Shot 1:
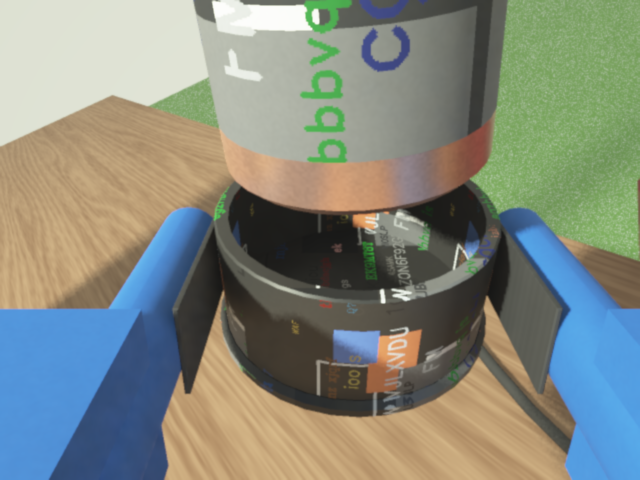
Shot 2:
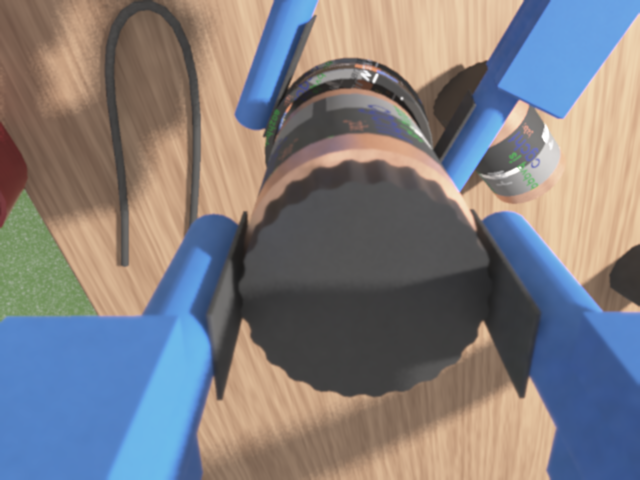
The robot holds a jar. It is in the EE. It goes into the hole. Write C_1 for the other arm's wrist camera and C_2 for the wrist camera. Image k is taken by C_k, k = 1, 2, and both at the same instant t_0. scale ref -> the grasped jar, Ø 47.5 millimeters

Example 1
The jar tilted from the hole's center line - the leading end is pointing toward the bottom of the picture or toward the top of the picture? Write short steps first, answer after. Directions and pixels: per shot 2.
Leading end at (348, 165)
50 mm back along its center line: (356, 234)
If it were straight, that would be at (341, 224)
The difference has a component of 10.0 px toward the bottom of the picture
At about 4.13 px/mm, that's 10.0 / 4.13 = 2.4 mm
Its rear end leans asin(2.4 / 50) = 3° that way, so its leading end points toward the top of the picture
=> up
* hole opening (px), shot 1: (356, 206)
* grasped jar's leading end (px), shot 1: (356, 151)
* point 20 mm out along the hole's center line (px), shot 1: (360, 111)
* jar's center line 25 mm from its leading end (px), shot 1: (349, 8)
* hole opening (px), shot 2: (347, 156)
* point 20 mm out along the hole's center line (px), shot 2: (345, 173)
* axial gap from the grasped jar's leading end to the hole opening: 12.3 mm
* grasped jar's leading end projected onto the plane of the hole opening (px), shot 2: (349, 155)
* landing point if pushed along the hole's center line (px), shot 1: (354, 208)
